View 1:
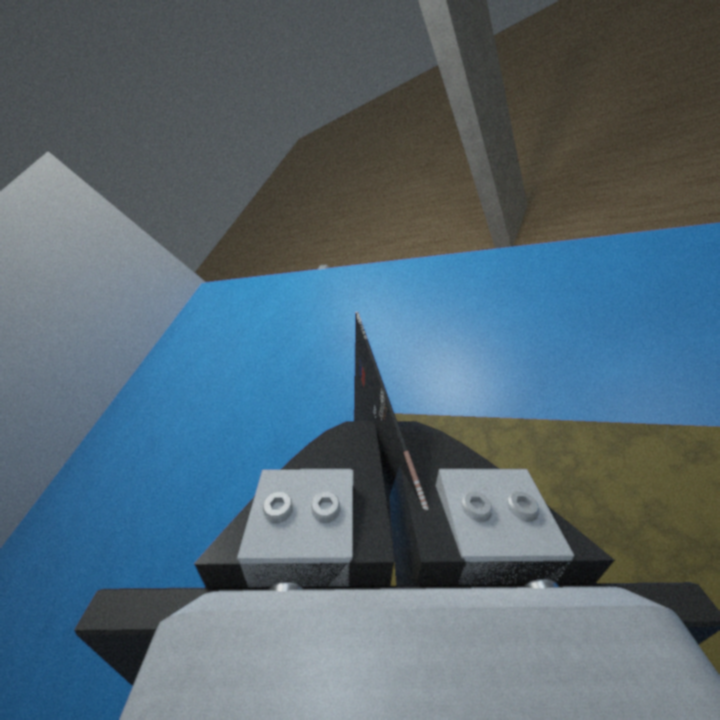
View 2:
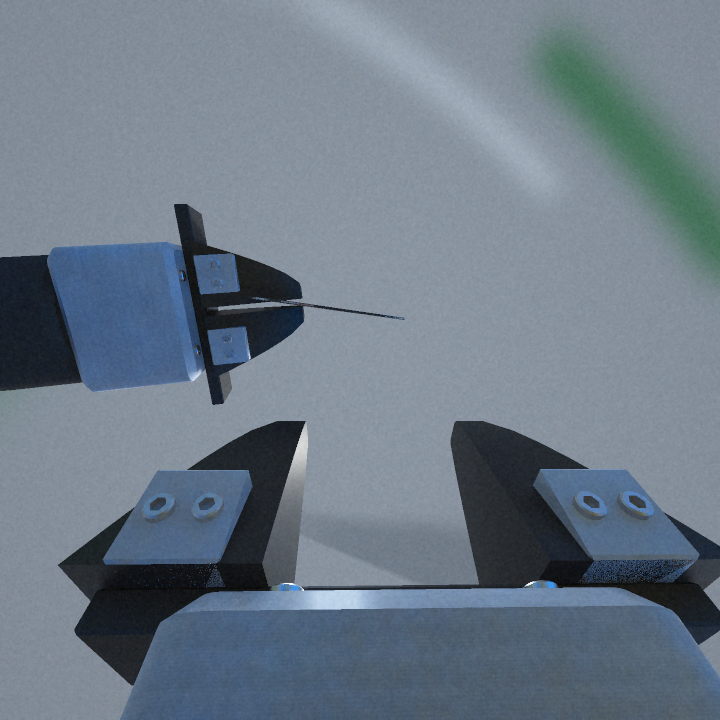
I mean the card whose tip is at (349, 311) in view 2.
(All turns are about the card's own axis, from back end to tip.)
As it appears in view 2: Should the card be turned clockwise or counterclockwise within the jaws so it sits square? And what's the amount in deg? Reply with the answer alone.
counterclockwise, 13.5°
